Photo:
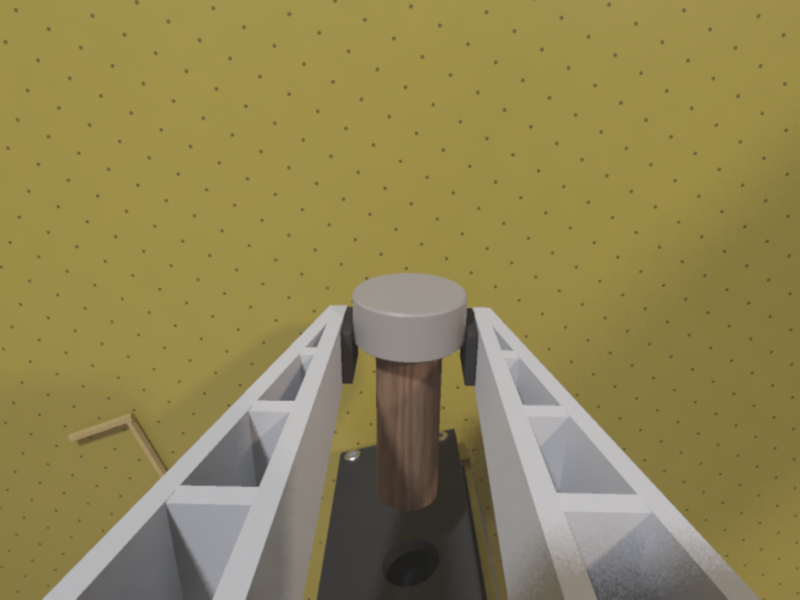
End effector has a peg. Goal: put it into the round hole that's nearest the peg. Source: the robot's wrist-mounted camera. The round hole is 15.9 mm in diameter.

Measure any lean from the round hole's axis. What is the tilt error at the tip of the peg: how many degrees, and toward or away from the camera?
5.2° away from the camera
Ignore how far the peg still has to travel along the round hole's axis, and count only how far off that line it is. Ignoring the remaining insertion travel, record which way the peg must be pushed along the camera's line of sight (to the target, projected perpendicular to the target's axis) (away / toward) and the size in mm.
Away, 2 mm
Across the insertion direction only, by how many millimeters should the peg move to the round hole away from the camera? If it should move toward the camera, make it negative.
+2 mm
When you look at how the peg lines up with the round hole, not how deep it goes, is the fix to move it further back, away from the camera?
Yes
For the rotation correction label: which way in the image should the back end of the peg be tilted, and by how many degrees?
Left, 13.8°
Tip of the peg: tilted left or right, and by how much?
Left by 13.8°
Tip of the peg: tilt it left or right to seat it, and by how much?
Right by 13.8°
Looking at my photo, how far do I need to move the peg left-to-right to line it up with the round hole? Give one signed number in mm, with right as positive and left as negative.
-5 mm
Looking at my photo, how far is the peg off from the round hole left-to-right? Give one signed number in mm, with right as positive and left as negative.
+5 mm
